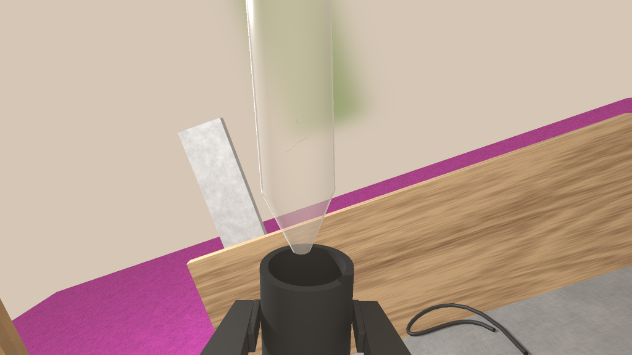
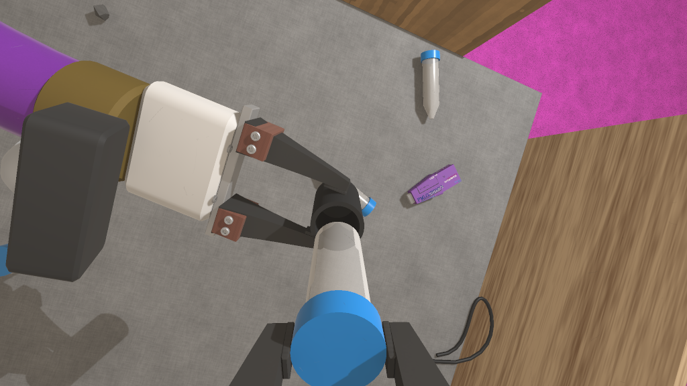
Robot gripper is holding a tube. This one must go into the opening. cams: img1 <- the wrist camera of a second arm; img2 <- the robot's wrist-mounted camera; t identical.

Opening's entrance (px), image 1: (306, 264)
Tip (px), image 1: (301, 250)
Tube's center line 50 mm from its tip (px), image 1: (293, 96)
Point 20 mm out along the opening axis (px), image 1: (307, 208)
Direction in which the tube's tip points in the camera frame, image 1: [0.04, 0.97, 0.24]
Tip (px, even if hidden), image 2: (337, 227)
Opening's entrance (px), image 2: (337, 226)
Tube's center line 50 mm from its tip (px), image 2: (337, 271)
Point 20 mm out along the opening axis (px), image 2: (337, 242)
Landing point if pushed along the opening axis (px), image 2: (337, 223)
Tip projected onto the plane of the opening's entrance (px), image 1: (301, 265)

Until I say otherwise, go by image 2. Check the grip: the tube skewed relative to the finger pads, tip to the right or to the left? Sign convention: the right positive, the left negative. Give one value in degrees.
-0.1

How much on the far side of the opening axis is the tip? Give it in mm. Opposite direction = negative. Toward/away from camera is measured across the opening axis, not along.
-2.0

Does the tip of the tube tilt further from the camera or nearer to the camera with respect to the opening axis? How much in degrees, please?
Further, 3.1°

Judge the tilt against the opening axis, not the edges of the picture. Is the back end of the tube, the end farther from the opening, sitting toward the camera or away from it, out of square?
Toward the camera
